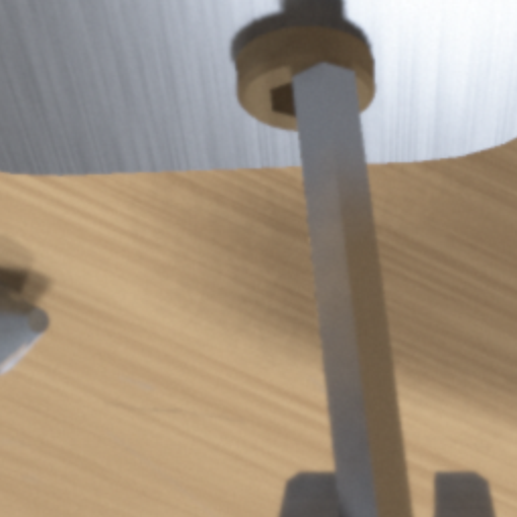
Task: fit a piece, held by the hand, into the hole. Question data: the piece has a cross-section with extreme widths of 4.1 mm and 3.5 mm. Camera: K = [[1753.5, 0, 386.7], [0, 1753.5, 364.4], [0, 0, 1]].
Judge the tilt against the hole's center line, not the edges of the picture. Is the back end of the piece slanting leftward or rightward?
It slants rightward.

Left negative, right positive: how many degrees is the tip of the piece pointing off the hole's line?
-3°

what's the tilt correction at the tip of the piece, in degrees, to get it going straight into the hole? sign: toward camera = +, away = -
+8°

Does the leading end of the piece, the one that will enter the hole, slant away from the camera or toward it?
away

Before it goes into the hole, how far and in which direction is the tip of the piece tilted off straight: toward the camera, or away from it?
8° away from the camera

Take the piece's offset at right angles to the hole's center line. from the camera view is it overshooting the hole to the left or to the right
to the right

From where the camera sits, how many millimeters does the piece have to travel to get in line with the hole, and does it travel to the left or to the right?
1 mm, to the left

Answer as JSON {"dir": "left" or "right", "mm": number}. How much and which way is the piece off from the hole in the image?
{"dir": "right", "mm": 1}

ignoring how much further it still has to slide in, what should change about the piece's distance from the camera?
make it farther

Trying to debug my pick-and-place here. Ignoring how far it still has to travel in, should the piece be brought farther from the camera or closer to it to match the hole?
Farther

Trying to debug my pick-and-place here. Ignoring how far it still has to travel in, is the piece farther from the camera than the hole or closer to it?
Closer
